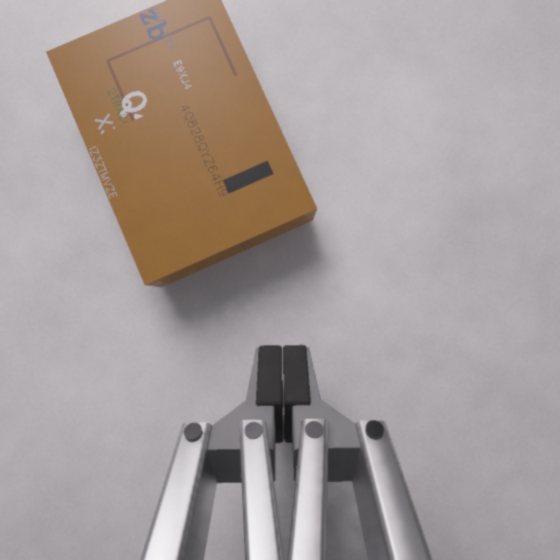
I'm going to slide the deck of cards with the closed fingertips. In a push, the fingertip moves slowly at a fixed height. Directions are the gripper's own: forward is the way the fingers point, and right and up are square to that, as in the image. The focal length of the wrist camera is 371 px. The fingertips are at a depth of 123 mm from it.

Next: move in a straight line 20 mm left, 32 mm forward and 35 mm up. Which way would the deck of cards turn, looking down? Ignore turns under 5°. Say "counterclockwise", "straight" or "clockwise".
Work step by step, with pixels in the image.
The push goes from (282, 366) to (221, 225).
In the image, it goes mostly up.
The center of mass is at (186, 140). Projected to the push's height, it's at (183, 136).
The push's line passes through the center of mass.
Pushing up, through the center of mass, slides it with almost no turn.
Answer: straight

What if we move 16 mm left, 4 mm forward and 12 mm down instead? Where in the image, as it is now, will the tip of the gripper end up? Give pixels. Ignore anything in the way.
(239, 378)

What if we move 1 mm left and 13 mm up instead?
(280, 339)

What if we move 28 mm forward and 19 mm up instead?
(281, 269)

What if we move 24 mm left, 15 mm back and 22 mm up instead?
(190, 359)
